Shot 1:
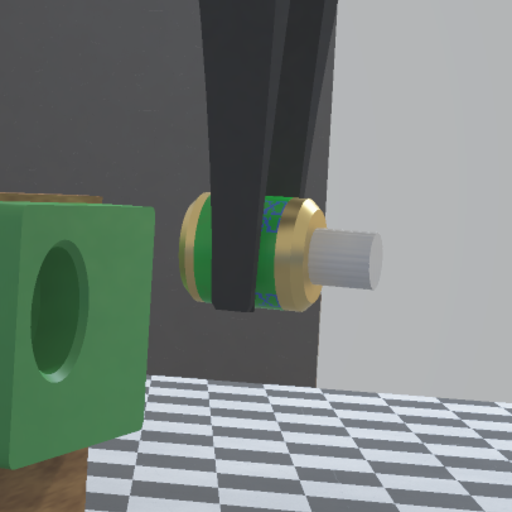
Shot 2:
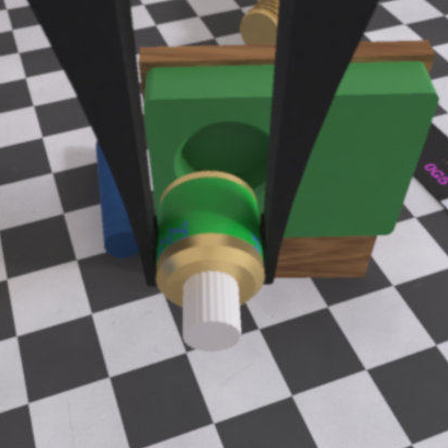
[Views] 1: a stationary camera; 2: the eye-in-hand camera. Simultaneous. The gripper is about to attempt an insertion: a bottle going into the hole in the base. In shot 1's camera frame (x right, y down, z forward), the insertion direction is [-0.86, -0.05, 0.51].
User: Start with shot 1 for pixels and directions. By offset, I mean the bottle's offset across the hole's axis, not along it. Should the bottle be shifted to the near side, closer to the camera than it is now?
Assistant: No
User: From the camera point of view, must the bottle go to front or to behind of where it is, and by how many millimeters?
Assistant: To behind, 7 mm
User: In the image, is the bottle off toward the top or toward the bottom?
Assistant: Top
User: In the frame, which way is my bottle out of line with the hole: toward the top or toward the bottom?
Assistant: top
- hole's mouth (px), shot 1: (60, 311)
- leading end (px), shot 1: (194, 246)
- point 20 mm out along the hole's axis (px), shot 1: (145, 319)
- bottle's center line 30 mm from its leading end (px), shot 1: (337, 258)
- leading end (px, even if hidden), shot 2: (208, 201)
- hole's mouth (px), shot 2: (227, 165)
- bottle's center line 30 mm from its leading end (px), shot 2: (211, 304)
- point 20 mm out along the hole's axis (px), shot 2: (230, 213)
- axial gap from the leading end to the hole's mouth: 32 mm
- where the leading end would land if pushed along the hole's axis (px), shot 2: (206, 119)
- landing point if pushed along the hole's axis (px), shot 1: (54, 235)
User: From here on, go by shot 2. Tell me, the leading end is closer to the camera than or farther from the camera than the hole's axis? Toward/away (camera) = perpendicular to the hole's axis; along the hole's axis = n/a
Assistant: closer
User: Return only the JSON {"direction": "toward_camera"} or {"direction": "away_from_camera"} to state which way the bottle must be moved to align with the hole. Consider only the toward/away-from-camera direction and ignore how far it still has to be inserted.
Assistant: {"direction": "away_from_camera"}
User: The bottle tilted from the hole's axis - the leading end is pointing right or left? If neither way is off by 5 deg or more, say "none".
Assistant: none
